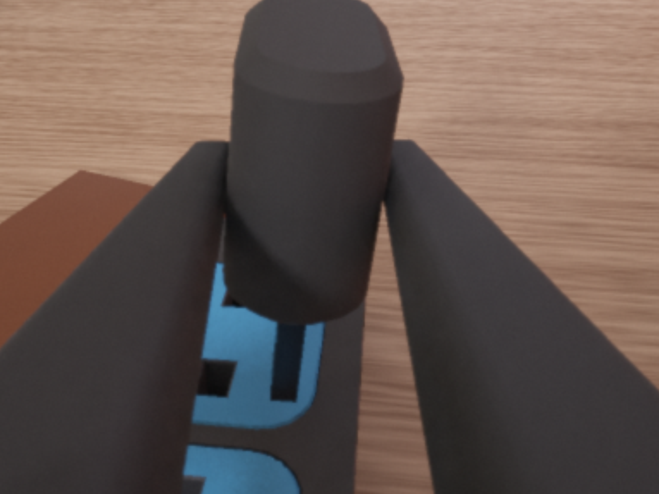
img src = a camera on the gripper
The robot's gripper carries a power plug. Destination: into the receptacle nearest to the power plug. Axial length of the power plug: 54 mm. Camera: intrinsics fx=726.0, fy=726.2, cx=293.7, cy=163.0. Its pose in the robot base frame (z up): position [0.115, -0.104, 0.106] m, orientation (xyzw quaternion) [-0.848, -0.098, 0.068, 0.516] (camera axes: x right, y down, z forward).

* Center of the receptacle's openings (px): (228, 332)
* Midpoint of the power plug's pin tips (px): (284, 338)
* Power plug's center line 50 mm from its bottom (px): (316, 51)
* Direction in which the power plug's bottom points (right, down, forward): [-0.09, 0.88, 0.47]
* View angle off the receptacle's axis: 50 degrees
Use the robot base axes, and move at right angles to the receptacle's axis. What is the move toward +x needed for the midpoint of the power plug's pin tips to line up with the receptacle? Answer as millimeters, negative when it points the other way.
-11.1
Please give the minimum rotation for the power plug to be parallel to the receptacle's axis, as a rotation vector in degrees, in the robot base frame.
[1, -6, 0]
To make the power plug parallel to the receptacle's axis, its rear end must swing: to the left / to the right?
Left
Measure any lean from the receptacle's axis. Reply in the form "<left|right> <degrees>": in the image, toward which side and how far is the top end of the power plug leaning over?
right 6
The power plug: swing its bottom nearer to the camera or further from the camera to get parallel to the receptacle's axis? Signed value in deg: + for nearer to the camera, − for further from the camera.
1
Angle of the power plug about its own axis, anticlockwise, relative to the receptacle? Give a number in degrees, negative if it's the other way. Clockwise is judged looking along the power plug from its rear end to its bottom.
7
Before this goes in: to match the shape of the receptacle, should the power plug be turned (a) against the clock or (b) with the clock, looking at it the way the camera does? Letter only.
b
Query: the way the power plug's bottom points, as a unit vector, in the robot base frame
[-0.10, -0.01, -0.99]
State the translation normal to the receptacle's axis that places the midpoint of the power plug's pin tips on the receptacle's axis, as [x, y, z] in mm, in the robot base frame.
[-11.1, 3.4, 0.0]
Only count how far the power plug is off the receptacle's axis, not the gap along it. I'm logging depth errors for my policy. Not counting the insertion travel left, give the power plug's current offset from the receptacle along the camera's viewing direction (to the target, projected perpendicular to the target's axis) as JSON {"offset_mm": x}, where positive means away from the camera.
{"offset_mm": -6.7}
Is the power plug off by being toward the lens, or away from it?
Toward the lens, 6.7 mm.
